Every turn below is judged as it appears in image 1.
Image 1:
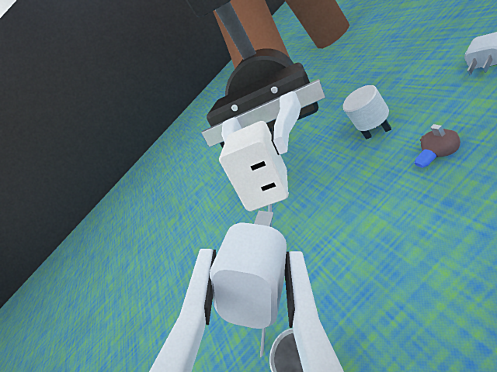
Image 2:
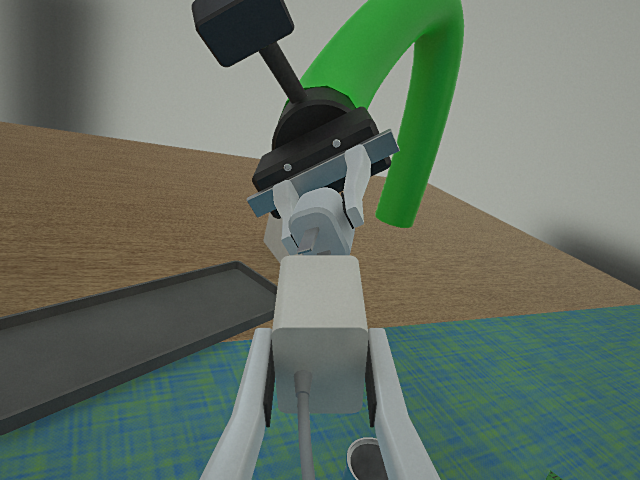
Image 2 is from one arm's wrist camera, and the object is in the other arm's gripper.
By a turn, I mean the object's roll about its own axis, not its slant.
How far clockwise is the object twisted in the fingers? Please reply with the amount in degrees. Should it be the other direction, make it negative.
-3
